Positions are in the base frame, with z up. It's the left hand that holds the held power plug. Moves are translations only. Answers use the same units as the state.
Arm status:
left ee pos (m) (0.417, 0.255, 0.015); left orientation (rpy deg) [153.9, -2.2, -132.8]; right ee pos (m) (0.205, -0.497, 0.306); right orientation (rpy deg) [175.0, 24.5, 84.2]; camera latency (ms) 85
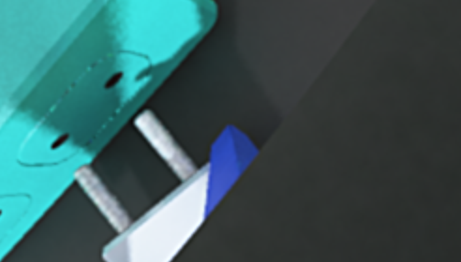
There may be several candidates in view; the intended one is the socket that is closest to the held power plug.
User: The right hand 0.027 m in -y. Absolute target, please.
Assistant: (0.205, -0.524, 0.306)
